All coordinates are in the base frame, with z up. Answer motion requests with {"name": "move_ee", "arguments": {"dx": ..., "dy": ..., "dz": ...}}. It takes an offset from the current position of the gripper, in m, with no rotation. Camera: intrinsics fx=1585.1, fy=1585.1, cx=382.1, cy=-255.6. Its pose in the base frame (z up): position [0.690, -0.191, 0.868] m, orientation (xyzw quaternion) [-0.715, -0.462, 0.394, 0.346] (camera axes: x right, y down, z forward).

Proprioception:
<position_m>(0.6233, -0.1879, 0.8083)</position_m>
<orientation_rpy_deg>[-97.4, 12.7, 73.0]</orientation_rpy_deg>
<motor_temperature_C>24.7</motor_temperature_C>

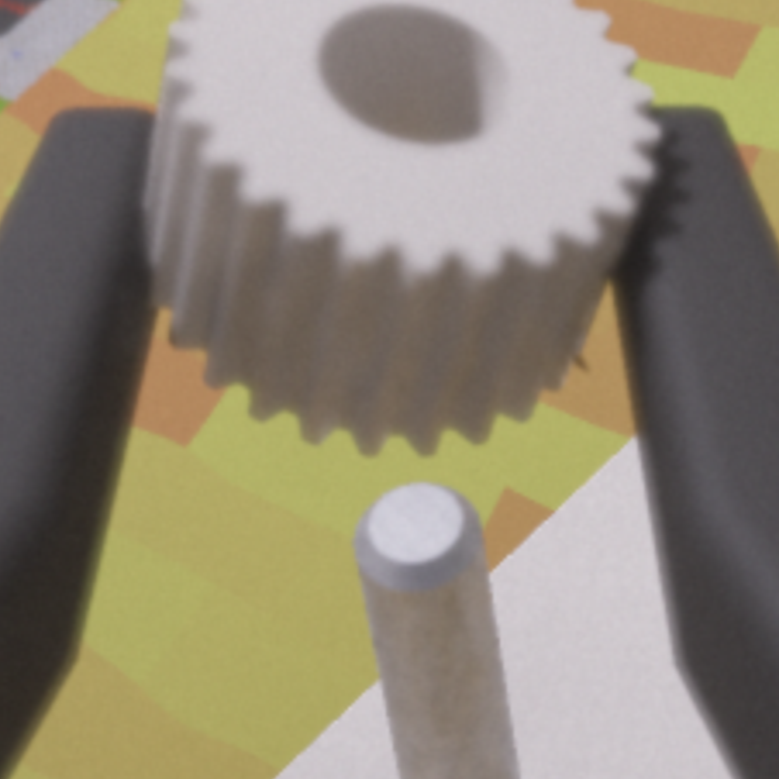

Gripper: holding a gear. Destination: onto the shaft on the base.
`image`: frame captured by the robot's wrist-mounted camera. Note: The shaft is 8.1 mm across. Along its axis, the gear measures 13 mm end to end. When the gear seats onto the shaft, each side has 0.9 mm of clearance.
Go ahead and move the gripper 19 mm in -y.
{"name": "move_ee", "arguments": {"dx": 0.0000, "dy": -0.0190, "dz": 0.0000}}
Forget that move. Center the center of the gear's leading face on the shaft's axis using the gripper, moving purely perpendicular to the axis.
{"name": "move_ee", "arguments": {"dx": -0.0054, "dy": 0.0007, "dz": -0.0005}}
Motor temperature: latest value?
24.7 C
